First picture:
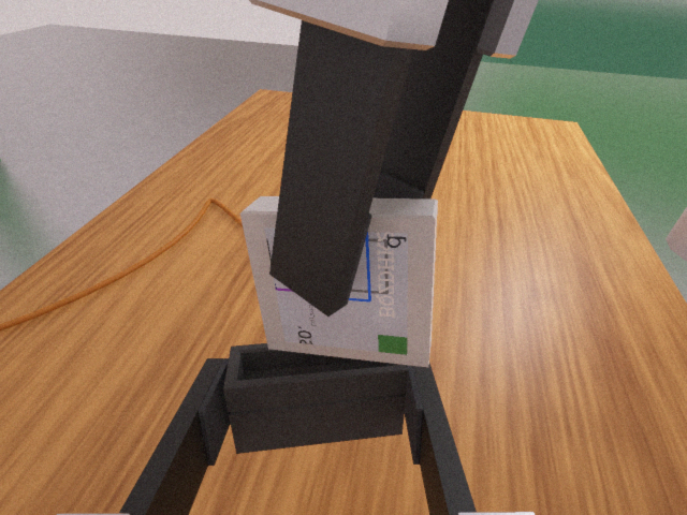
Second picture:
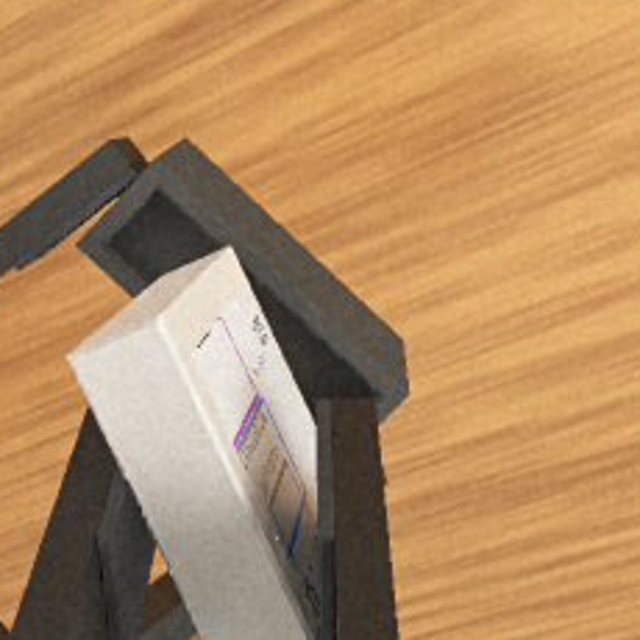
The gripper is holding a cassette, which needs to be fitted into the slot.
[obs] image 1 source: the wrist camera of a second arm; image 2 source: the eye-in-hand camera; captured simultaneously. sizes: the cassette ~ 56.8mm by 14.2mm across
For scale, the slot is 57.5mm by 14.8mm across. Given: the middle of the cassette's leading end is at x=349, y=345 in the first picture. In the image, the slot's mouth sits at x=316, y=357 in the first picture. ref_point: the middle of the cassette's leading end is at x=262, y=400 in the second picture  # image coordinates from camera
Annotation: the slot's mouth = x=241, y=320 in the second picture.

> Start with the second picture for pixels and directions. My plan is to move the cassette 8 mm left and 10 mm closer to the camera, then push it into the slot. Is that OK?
No. Swing the cassette's back end 3 degrees right, pivoting on its leading end. Roll it 22 degrees counterclockwise, as seen from its back end. Then make that move, and slide it straight in.
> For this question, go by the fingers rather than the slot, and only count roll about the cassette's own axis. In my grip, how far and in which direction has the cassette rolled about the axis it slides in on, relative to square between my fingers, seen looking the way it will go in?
24° counterclockwise
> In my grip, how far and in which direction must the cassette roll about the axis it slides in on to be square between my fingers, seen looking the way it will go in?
24° clockwise
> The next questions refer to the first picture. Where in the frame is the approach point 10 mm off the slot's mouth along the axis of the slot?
x=315, y=336
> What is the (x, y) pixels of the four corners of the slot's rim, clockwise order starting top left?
x=240, y=351, x=385, y=338, x=394, y=363, x=236, y=378
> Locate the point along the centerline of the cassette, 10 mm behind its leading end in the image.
x=347, y=323
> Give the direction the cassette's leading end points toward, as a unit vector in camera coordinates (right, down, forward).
[0.07, 0.87, 0.49]
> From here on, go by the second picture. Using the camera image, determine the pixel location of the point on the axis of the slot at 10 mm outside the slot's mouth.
x=235, y=336
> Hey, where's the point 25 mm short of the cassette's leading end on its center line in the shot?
x=239, y=451
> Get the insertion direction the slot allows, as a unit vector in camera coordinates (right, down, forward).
[0.08, -0.15, 0.99]
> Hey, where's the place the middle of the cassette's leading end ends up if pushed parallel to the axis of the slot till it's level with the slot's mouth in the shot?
x=267, y=383
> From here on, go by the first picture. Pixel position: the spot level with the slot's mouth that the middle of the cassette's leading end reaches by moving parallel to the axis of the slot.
x=349, y=364
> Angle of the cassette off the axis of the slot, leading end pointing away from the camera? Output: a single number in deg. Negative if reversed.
0
